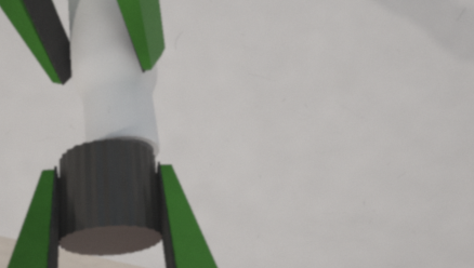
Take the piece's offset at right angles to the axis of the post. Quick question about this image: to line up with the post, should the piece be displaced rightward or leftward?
It should be displaced rightward.

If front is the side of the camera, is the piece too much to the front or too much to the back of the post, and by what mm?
Too much to the front, 4.6 mm.

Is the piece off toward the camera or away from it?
toward

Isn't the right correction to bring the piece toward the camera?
No

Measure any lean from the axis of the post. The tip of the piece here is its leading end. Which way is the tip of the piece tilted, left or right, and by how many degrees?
Right, 2 degrees

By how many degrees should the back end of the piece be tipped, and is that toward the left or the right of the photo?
2°, toward the right.

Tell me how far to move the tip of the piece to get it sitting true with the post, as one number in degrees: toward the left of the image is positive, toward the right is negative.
2°
